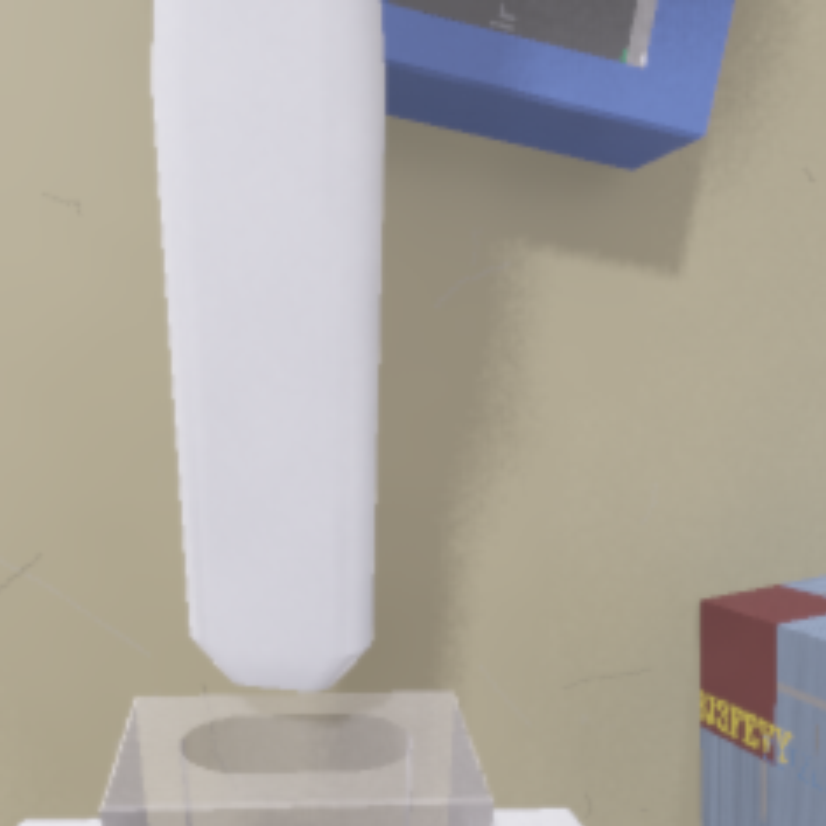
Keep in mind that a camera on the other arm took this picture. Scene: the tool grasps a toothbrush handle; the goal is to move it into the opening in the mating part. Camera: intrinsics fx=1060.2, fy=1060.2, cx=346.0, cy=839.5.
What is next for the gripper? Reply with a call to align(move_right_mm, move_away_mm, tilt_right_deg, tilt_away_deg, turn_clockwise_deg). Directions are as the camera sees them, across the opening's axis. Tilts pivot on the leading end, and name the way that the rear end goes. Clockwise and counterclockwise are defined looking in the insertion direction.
align(1.2, -2.1, 0, 1, -15)

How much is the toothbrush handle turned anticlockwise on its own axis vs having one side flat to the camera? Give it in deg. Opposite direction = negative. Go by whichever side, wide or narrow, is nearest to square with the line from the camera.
-15

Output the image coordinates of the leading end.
(281, 678)

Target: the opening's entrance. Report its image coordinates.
(296, 741)

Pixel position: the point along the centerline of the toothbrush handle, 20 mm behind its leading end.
(276, 447)

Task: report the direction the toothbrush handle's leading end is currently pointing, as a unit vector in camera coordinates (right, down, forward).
[-0.01, 0.85, 0.52]

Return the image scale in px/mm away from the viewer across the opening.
4.6

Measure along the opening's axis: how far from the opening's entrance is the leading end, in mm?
5.4 mm

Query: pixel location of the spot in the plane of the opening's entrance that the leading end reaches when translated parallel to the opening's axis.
(283, 732)

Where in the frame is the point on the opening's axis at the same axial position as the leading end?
(295, 686)
